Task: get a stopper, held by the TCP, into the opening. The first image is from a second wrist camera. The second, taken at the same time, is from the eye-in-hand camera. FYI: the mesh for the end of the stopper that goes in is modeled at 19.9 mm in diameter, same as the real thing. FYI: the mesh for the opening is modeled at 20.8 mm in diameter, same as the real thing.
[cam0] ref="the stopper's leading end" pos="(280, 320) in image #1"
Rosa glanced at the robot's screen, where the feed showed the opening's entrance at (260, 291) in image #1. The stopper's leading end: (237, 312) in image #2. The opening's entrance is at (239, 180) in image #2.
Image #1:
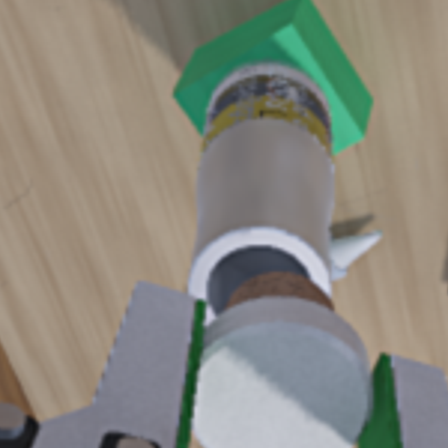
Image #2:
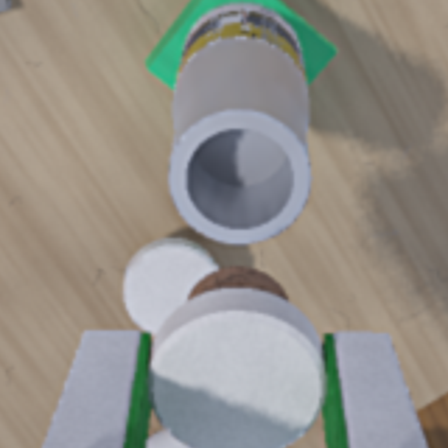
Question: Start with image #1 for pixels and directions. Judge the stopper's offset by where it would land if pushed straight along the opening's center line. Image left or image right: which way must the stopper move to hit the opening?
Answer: Image left

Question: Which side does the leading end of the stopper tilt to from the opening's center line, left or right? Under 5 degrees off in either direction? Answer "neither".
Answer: neither

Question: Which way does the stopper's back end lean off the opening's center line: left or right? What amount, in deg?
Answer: 0 degrees

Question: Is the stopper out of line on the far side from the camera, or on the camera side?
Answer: On the camera side, 13 mm.

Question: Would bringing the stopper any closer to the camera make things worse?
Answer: Yes
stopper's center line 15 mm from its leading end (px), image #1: (279, 372)
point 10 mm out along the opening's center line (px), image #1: (258, 320)
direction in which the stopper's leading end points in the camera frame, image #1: [-0.03, -0.51, 0.86]
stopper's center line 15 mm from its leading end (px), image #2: (237, 360)
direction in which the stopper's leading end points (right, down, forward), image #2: [-0.03, -0.51, 0.86]
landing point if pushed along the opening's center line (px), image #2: (239, 242)
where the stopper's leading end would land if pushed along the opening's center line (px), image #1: (282, 235)

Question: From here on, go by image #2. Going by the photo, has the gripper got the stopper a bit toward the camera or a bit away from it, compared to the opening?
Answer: A bit away from the camera, 13 mm.

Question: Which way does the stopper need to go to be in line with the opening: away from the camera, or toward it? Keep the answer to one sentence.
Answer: It needs to go toward the camera.
